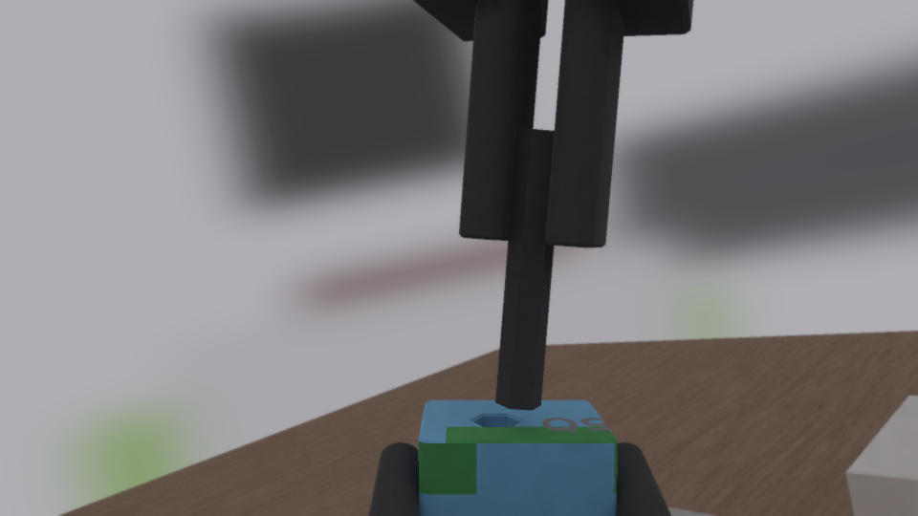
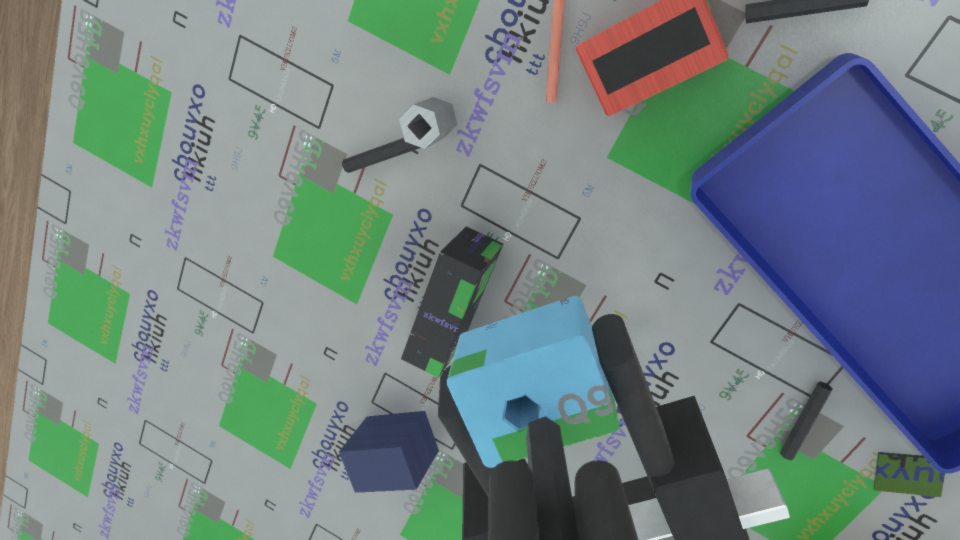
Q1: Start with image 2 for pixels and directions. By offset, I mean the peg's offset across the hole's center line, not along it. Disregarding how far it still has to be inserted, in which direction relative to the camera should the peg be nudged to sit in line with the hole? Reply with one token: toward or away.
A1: toward
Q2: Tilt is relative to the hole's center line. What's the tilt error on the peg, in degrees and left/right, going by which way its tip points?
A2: 4° left
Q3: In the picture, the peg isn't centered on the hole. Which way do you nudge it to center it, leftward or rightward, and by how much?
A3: Leftward, 5 mm
